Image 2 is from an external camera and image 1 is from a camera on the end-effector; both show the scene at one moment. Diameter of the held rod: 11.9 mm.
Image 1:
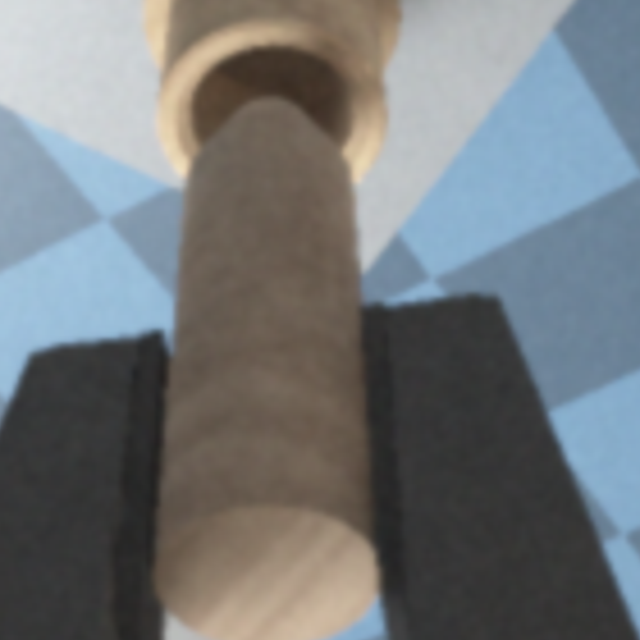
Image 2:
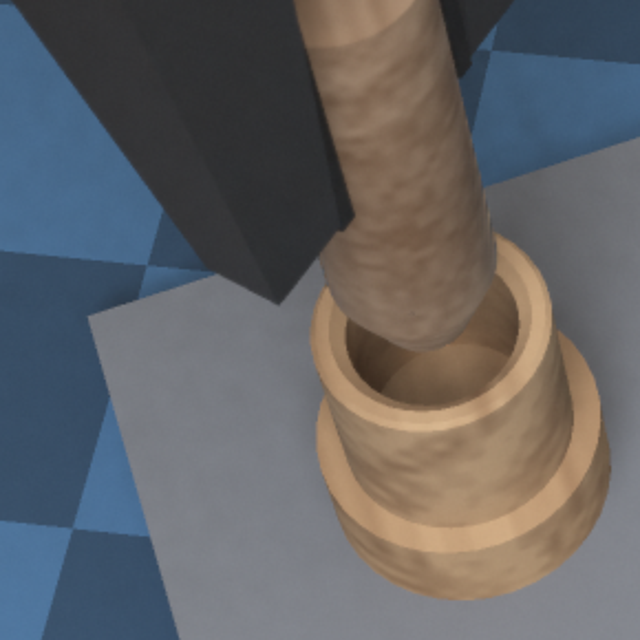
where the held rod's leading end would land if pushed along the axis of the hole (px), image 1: (269, 123)
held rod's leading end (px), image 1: (269, 134)
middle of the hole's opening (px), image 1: (272, 123)
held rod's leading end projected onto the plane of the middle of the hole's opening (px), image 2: (428, 323)
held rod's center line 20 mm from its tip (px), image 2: (383, 161)
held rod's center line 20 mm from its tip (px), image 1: (268, 311)
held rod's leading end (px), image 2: (425, 312)
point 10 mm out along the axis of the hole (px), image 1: (272, 204)
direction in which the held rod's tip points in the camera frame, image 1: [0.00, -0.46, 0.89]
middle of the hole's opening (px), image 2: (430, 321)
